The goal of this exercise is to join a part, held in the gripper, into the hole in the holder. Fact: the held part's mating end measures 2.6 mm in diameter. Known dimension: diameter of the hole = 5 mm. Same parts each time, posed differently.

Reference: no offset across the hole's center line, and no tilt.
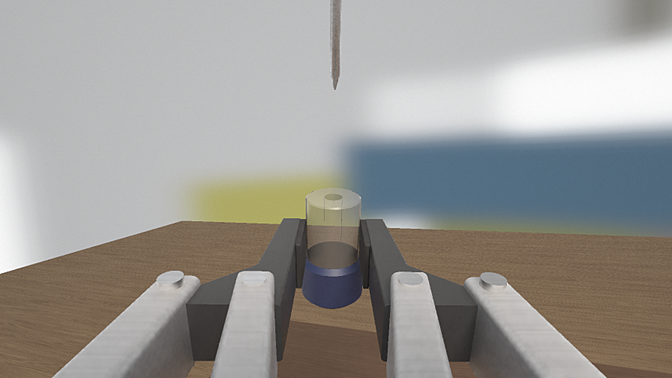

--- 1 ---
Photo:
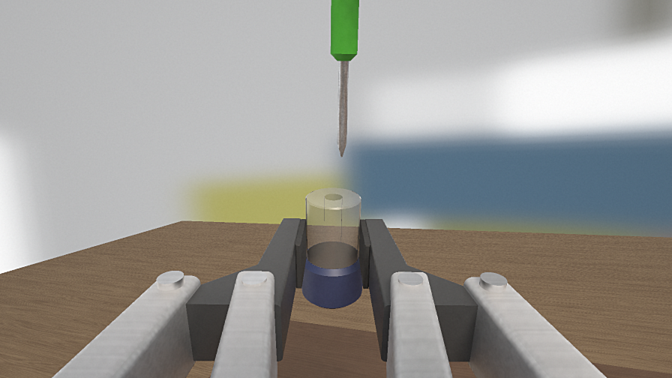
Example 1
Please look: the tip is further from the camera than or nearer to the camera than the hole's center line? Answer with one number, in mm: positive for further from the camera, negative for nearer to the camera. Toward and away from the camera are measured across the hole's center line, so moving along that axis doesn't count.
2.4
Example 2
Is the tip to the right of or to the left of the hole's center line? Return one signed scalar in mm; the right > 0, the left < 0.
2.1
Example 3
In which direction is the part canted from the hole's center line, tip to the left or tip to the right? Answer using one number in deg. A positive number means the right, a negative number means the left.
0
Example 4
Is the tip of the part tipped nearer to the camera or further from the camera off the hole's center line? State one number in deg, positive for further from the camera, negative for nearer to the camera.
0
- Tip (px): x=341, y=157
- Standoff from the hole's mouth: 10.9 mm

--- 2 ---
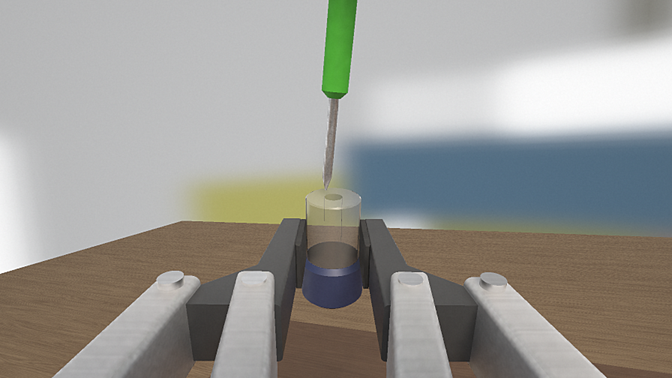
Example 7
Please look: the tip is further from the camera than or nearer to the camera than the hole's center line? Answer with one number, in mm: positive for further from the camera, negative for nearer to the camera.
-0.4
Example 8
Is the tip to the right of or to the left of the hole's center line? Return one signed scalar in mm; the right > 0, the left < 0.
-2.1
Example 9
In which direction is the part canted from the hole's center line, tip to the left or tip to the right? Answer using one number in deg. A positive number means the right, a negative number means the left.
-5
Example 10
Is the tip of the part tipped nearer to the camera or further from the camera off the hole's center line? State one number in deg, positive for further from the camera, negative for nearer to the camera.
-2
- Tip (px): x=325, y=190
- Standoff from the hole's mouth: 2.1 mm

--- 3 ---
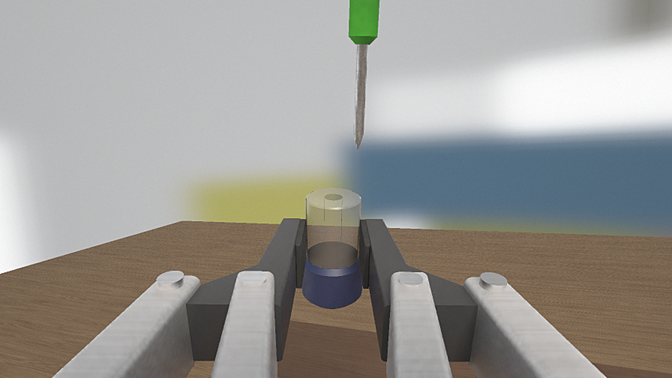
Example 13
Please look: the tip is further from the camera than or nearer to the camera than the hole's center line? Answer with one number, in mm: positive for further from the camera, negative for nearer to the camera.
-2.9
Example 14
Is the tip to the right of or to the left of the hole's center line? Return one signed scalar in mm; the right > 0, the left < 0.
6.2
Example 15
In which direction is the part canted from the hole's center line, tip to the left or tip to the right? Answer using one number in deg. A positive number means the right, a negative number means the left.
0
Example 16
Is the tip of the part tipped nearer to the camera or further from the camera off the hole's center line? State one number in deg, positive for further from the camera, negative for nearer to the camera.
0
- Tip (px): x=357, y=148
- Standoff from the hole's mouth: 14.6 mm

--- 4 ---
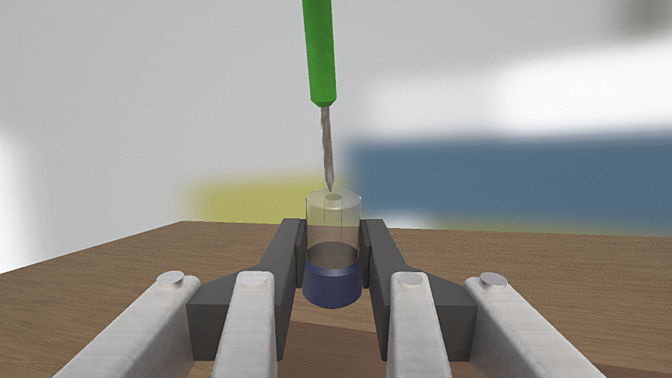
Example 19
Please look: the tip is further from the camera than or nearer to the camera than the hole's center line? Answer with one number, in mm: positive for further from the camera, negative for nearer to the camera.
3.5
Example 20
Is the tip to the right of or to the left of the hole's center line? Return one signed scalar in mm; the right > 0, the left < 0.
-0.8
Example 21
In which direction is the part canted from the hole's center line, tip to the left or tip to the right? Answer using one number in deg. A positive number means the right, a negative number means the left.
4
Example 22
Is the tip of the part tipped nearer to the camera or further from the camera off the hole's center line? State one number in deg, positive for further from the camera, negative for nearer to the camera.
5
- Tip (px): x=330, y=191
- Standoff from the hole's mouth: 0.2 mm

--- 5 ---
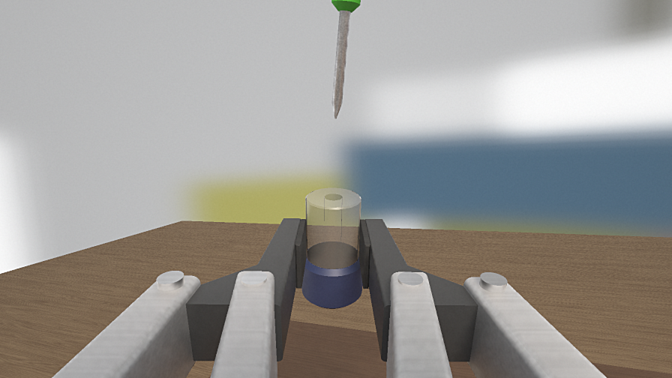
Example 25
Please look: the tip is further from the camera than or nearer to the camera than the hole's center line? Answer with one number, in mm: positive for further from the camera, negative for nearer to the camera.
-1.0
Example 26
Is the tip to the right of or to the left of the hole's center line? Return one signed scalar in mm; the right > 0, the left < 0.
0.3
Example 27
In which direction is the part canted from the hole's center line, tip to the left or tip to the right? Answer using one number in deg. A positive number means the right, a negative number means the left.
-4
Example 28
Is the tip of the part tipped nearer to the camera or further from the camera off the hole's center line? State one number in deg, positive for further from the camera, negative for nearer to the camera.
-2
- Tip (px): x=335, y=118
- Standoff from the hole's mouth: 21.9 mm

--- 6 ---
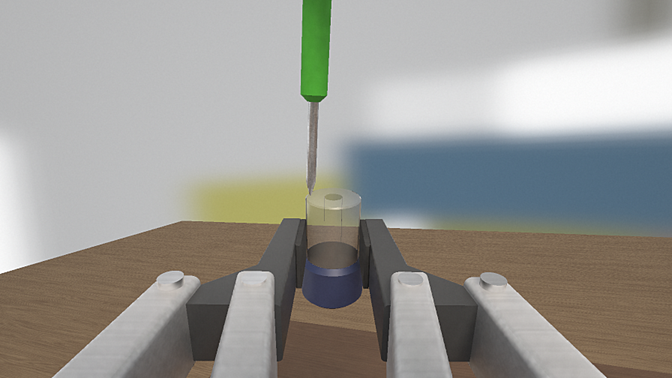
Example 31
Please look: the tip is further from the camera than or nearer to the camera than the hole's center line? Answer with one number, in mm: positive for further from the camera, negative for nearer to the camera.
-2.1
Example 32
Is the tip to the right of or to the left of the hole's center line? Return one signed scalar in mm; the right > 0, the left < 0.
-6.3
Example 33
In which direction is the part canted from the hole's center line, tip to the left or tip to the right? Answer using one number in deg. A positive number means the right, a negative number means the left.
-2
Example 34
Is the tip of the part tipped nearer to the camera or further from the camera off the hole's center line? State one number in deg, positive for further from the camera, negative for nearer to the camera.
-2
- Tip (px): x=310, y=195
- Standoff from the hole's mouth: 1.3 mm

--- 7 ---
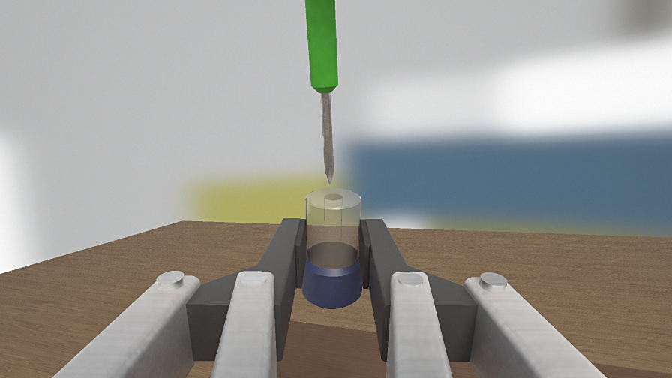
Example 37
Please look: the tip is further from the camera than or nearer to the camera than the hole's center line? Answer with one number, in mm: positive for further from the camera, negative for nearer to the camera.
0.1
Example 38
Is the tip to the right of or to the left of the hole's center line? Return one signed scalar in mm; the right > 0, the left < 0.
-0.9
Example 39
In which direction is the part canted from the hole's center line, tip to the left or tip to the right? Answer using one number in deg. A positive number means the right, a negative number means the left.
3
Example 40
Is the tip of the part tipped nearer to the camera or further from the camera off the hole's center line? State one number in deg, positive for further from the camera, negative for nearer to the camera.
4
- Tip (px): x=330, y=184
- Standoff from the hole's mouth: 3.8 mm
